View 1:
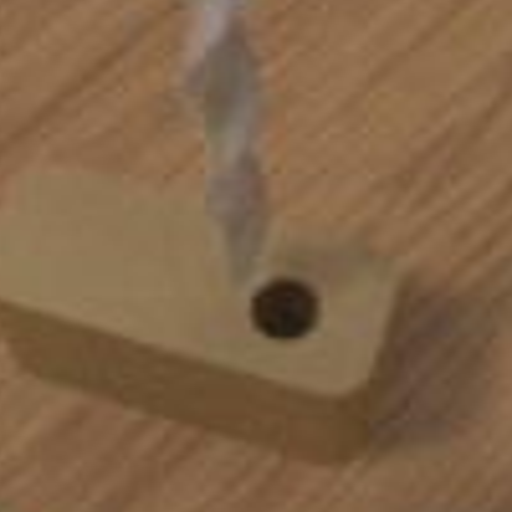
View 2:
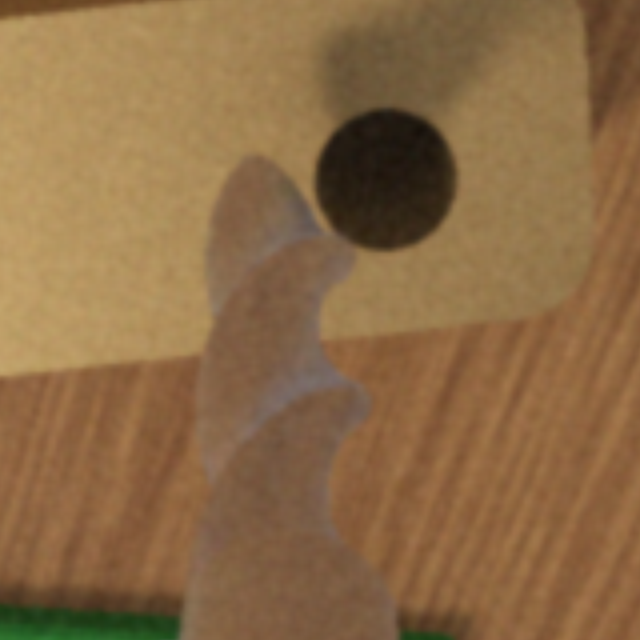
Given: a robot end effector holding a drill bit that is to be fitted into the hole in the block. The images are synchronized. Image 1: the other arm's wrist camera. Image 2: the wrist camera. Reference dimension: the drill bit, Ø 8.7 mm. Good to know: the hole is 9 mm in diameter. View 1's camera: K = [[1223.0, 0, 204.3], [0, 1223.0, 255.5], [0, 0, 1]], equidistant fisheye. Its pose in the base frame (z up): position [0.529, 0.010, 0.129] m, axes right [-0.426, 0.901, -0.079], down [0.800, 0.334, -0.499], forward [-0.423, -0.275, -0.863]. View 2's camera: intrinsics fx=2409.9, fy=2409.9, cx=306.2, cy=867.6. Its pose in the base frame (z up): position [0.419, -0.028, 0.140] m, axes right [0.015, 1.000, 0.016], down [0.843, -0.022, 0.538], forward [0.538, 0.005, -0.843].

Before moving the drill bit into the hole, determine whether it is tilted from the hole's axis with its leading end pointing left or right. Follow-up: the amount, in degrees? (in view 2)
0°
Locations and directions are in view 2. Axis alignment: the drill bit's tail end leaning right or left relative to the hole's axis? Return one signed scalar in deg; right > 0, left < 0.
0
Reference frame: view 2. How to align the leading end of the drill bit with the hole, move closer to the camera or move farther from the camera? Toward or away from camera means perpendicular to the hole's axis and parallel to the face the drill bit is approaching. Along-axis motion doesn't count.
Farther
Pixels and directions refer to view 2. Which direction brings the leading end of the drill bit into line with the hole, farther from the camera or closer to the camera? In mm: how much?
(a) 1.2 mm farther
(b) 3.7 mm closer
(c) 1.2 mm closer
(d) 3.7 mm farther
a
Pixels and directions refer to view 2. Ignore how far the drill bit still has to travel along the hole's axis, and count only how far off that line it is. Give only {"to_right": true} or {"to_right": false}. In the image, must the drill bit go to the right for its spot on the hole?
{"to_right": true}
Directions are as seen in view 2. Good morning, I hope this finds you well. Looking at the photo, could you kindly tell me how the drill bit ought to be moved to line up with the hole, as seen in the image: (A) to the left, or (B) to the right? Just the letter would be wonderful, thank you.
B
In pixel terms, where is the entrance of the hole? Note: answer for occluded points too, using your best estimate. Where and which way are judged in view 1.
(285, 309)
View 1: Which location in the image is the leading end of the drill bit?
(235, 250)
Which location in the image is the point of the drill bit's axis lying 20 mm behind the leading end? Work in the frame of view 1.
(225, 158)
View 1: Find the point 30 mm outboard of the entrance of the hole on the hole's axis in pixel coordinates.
(279, 179)
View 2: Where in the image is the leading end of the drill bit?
(280, 219)
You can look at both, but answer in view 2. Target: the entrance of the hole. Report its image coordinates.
(386, 181)
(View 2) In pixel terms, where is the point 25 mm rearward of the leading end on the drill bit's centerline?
(283, 373)
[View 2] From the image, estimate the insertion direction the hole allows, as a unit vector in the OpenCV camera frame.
[-0.02, -0.54, 0.84]
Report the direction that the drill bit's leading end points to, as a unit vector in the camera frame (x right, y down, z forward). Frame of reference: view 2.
[-0.02, -0.54, 0.84]
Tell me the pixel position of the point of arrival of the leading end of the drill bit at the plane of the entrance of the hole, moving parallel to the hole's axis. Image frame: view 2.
(278, 172)
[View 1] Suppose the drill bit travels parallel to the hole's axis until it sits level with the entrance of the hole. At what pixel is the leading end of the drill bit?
(239, 287)
